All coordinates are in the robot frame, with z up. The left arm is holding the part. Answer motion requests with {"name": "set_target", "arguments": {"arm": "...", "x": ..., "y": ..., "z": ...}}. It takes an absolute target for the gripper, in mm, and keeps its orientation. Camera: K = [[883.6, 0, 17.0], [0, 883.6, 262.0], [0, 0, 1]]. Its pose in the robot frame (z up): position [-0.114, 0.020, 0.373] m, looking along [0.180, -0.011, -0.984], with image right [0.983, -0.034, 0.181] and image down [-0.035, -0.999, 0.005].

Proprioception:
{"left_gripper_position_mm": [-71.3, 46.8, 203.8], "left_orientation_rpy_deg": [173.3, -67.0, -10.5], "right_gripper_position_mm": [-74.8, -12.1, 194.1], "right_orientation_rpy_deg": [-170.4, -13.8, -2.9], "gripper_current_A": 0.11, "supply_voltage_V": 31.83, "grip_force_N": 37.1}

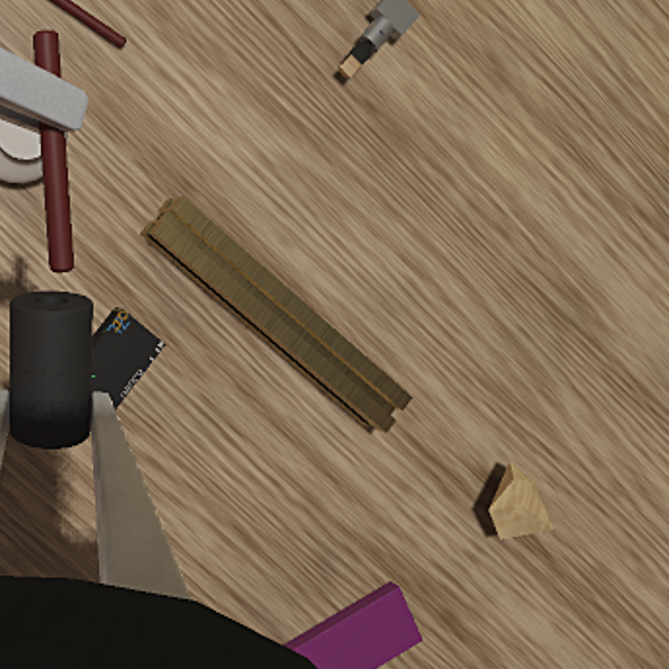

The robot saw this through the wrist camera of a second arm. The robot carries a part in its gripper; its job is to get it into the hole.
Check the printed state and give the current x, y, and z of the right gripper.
[-74.8, -12.1, 194.1]
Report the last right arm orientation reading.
[-170.4, -13.8, -2.9]
